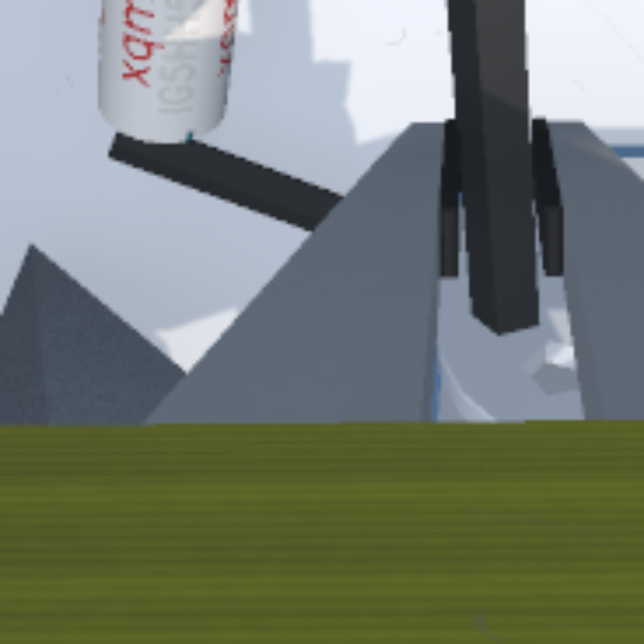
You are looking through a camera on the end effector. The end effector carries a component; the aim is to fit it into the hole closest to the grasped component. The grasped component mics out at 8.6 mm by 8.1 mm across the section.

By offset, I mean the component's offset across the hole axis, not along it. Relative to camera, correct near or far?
Near

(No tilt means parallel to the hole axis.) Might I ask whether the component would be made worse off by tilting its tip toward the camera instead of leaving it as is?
Yes

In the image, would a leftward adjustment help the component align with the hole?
No

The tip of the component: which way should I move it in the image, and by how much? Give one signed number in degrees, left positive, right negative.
4°

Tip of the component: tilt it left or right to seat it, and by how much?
Left by 4°
